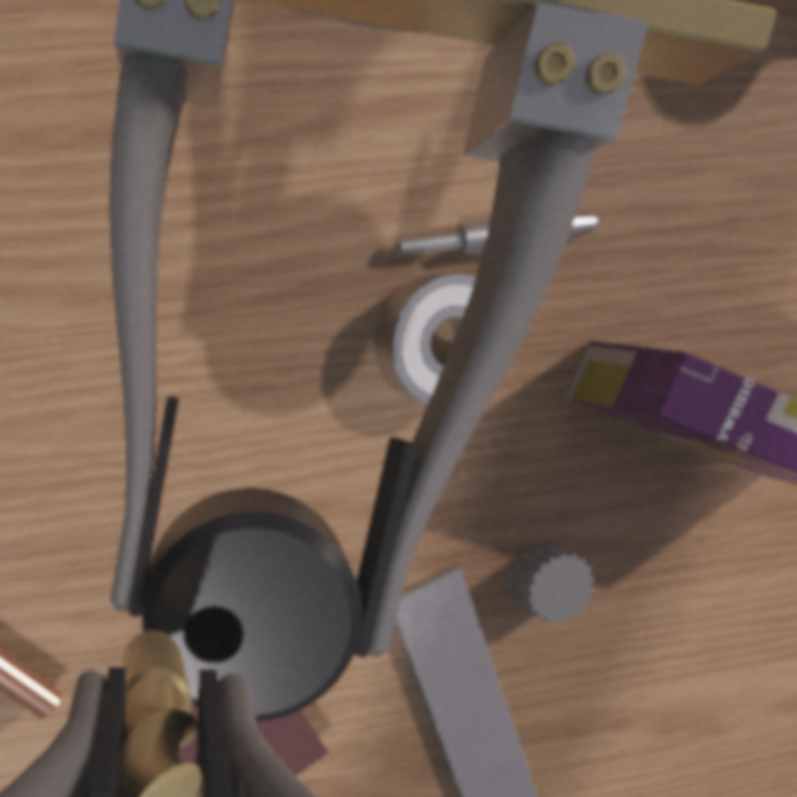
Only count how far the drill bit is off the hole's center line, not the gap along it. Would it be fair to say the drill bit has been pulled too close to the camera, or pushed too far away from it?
pushed

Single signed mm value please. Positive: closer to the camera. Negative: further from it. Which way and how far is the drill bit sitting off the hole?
-1.6

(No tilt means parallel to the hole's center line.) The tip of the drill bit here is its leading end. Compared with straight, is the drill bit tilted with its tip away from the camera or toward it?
It's tilted with its tip away from the camera.

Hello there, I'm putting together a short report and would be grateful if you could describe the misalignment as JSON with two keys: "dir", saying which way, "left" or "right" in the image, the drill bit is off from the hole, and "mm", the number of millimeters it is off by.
{"dir": "left", "mm": 10.6}

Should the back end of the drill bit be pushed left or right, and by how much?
Left, 3°

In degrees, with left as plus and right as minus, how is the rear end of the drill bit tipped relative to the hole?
-3°
